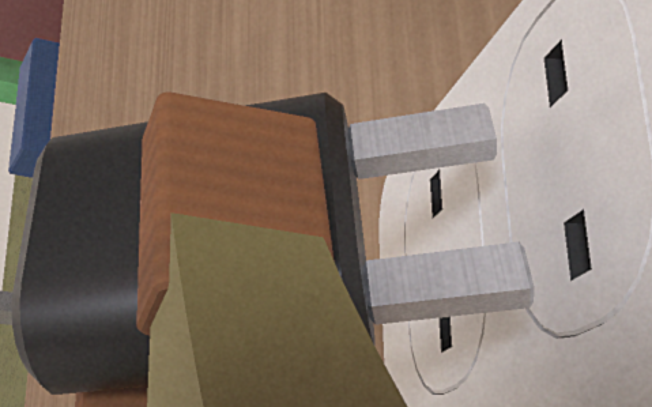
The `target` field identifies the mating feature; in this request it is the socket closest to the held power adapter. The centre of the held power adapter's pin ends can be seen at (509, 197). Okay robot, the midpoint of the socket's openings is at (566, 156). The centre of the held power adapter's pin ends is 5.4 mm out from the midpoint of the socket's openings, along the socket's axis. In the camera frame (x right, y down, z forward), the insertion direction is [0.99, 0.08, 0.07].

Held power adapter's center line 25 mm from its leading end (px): (302, 225)
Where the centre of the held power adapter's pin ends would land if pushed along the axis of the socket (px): (553, 201)
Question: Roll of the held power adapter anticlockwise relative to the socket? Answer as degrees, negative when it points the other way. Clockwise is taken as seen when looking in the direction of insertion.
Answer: +18.3
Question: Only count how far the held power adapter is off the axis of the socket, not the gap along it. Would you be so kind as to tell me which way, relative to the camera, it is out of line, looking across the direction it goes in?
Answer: Away from the camera
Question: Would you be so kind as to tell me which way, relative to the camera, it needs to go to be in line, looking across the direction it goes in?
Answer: Toward the camera
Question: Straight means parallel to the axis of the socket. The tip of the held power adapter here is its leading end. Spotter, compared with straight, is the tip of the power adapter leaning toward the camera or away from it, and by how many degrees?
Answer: Toward the camera, 17.3°
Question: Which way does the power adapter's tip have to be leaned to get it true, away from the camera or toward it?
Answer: Away
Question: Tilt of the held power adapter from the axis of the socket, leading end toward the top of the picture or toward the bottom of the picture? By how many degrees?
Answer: 13.1 degrees up
